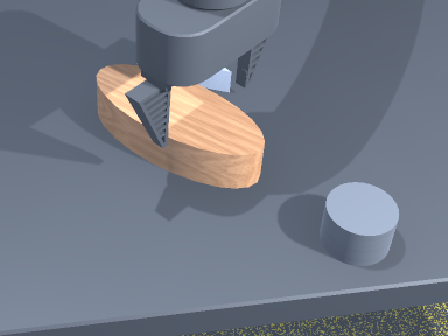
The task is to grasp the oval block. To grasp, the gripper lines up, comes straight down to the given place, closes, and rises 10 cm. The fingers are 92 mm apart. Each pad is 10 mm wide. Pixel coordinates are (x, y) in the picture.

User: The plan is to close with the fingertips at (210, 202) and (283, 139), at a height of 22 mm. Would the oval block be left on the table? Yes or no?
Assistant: Yes
